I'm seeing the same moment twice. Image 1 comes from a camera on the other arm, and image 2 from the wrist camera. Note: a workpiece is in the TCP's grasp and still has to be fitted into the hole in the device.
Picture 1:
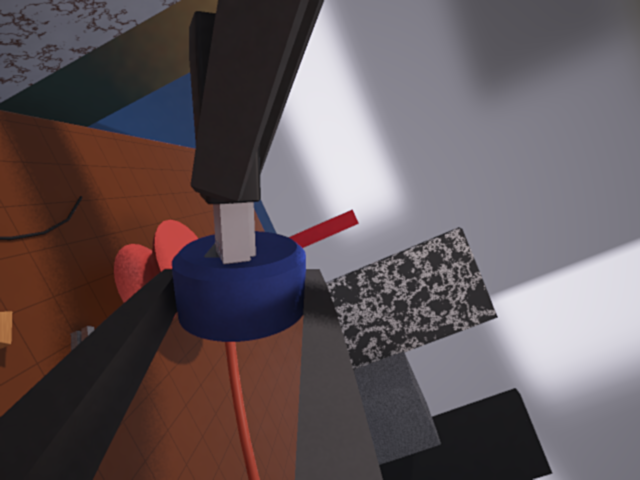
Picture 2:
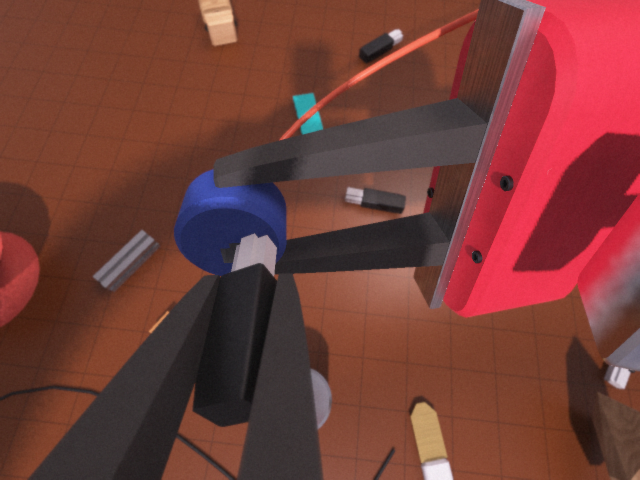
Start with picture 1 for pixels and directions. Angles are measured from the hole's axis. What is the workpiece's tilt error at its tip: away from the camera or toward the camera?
The tip is off by 2.7° toward the camera.
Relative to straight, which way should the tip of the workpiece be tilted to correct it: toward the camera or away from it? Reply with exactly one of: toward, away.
away
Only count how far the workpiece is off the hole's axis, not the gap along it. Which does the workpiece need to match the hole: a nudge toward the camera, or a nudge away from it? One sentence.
It needs a nudge away from the camera.
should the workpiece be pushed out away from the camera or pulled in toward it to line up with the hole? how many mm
pushed out away from the camera, 7.2 mm
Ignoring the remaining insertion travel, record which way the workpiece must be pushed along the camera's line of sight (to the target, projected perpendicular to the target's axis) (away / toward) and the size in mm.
Away, 7.2 mm
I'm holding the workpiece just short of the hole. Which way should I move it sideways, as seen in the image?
Left.
